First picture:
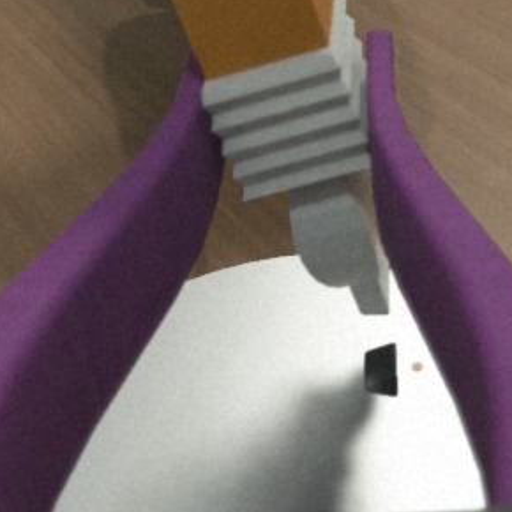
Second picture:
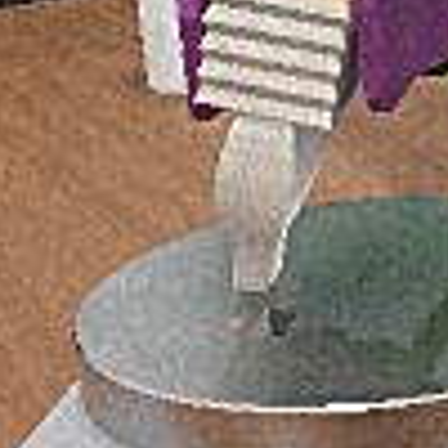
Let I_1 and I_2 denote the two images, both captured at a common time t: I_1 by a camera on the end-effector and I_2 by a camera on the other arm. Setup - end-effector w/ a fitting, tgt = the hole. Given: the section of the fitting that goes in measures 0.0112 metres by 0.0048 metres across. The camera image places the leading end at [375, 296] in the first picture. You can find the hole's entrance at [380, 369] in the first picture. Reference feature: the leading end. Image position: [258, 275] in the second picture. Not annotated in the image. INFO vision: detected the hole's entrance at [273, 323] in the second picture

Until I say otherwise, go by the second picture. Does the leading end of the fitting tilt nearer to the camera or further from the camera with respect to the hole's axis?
further
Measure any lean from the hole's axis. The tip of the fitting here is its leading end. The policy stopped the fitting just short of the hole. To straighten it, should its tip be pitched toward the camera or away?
Its tip should be pitched toward the camera.
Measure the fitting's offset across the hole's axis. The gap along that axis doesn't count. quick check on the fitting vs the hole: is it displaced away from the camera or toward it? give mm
toward the camera, 5 mm
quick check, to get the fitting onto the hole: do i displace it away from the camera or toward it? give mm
away from the camera, 5 mm
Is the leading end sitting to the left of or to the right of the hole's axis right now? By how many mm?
left, 1 mm
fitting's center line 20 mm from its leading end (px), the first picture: [332, 185]
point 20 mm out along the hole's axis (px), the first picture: [373, 263]
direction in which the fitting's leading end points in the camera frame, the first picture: [0.27, 0.85, 0.45]
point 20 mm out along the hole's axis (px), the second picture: [257, 187]
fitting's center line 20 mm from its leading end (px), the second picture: [276, 139]
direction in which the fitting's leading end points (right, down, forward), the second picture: [-0.15, 0.92, 0.36]
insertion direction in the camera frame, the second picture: [0.09, 0.96, 0.26]
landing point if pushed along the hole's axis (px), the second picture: [265, 339]
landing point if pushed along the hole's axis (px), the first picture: [378, 343]
